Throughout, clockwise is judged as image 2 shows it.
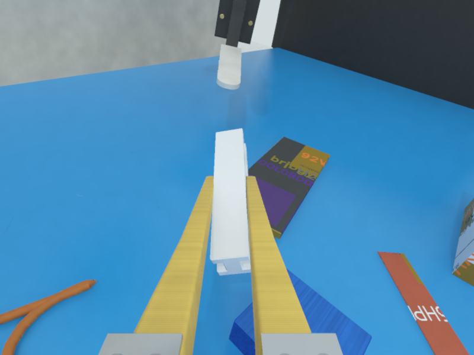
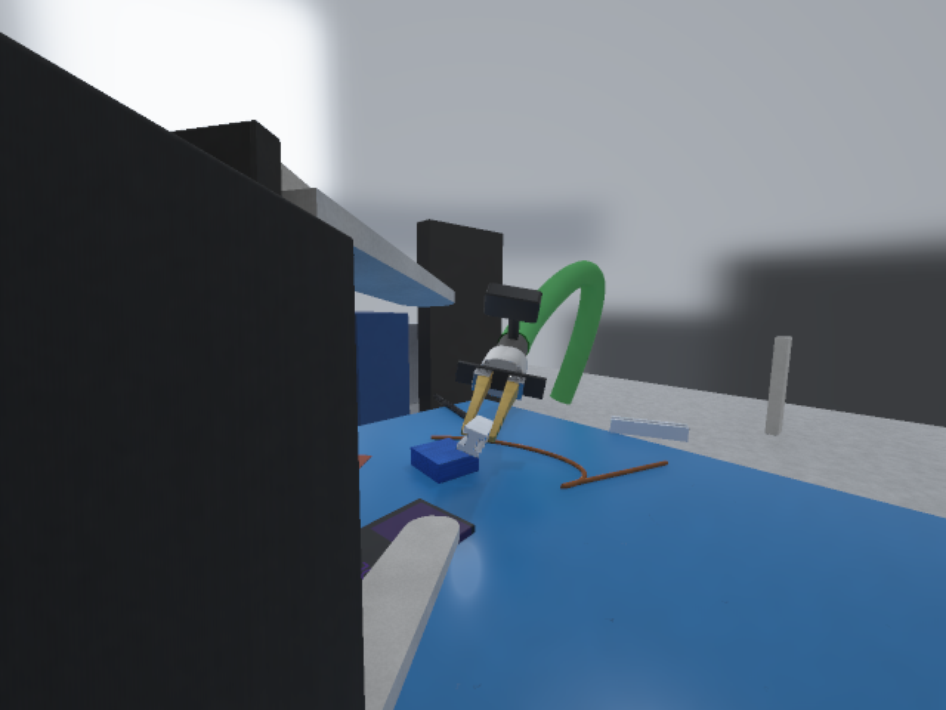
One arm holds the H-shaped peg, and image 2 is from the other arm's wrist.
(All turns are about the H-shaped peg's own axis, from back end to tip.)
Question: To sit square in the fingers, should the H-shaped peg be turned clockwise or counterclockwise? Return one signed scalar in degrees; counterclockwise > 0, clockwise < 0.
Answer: 10
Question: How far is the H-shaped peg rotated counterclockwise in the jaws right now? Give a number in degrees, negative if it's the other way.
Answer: -10
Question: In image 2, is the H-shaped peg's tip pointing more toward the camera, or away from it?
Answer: toward
